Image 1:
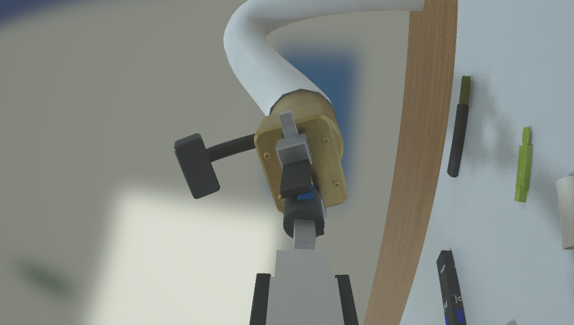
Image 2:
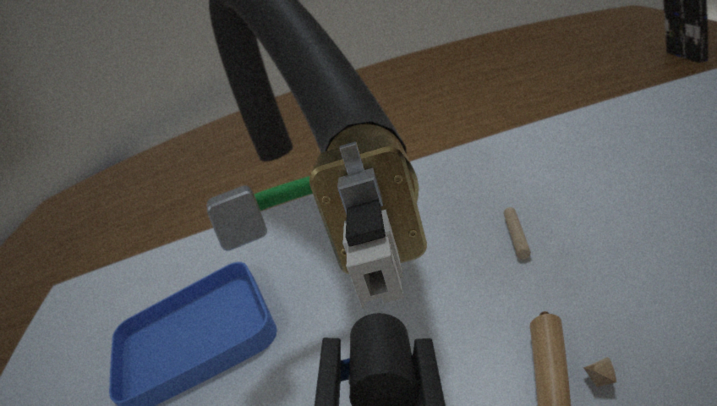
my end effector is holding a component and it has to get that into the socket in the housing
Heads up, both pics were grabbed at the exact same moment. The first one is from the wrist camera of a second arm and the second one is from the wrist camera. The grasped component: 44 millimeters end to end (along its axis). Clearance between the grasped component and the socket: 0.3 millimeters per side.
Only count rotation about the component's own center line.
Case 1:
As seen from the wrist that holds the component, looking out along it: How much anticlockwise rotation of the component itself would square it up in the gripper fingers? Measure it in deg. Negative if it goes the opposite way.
-21
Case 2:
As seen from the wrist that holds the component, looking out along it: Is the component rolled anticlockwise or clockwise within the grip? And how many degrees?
Anticlockwise, 21°
